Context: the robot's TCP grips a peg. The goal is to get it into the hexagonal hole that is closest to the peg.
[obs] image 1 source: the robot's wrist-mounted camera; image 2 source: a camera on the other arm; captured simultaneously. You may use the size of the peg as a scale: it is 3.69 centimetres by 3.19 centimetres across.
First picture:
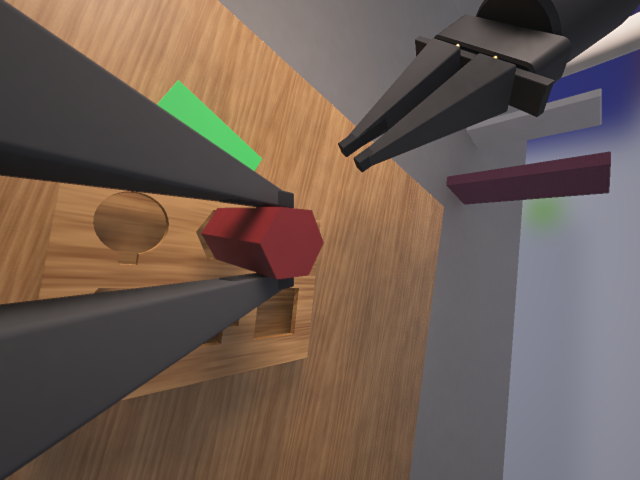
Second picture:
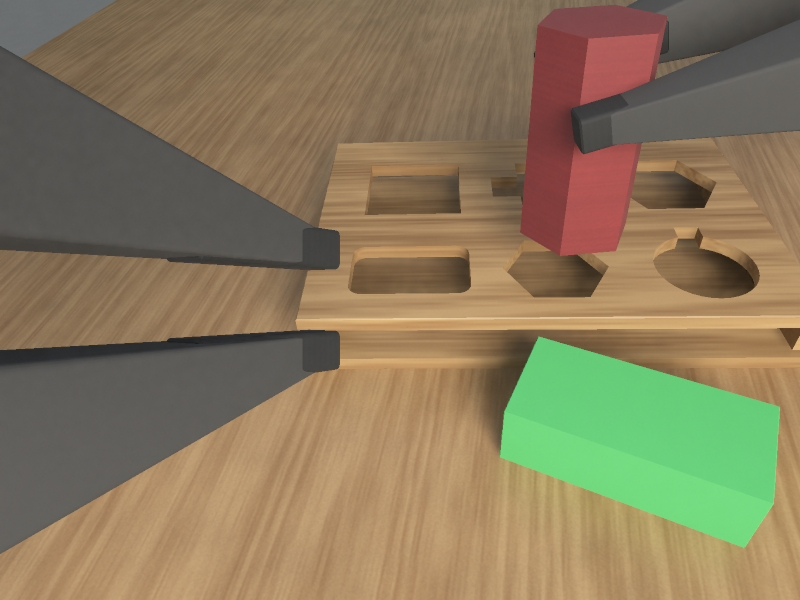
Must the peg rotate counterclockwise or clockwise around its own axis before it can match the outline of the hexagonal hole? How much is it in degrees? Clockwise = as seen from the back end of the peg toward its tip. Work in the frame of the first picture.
7° clockwise
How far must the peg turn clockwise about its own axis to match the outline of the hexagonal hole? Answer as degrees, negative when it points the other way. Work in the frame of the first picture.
+7
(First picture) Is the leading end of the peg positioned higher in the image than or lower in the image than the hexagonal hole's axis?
Higher
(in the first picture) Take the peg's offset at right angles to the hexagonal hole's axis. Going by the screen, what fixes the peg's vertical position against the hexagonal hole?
Bring it lower
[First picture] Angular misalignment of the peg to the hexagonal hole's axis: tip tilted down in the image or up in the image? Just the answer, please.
Up
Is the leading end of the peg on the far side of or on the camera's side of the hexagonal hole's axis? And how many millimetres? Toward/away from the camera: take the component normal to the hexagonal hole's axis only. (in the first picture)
3.7 mm to the camera's side
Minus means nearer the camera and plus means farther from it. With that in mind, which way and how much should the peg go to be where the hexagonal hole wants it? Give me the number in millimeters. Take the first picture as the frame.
+3.7 mm
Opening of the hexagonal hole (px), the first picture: (224, 235)
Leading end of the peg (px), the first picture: (230, 233)
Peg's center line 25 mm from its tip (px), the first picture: (249, 236)
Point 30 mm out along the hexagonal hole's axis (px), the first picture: (245, 235)
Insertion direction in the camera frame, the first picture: [-0.69, -0.01, 0.72]
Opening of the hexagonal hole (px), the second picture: (555, 267)
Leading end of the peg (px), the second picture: (573, 228)
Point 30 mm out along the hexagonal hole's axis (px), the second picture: (565, 196)
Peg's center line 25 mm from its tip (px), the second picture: (582, 160)
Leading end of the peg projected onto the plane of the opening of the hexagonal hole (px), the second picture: (566, 268)
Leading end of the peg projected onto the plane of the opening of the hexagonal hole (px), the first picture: (218, 234)
